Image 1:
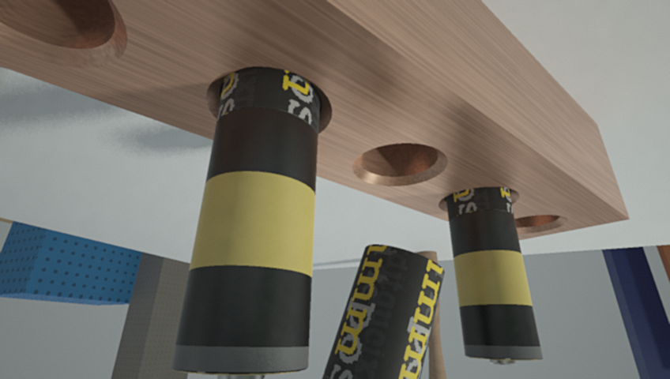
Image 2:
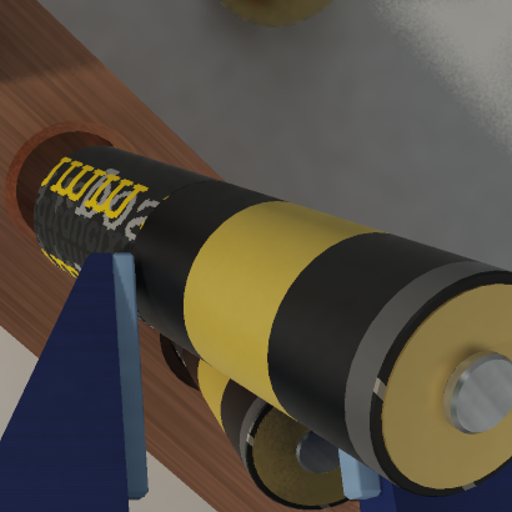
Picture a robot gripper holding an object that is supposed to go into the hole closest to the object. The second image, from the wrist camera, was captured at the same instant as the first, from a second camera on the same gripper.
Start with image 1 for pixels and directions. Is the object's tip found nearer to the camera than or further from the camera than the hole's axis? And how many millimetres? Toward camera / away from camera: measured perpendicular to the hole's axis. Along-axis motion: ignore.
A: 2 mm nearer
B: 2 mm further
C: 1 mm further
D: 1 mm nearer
B
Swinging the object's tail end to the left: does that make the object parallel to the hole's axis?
no
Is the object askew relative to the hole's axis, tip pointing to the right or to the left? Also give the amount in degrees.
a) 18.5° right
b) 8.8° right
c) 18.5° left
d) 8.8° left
a
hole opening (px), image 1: (398, 167)
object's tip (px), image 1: (403, 259)
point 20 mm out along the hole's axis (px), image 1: (404, 246)
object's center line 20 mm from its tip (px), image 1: (378, 350)
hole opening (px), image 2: (75, 192)
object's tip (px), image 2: (93, 211)
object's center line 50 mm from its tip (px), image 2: (337, 325)
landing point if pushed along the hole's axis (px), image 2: (76, 182)
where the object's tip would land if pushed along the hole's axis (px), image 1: (398, 170)
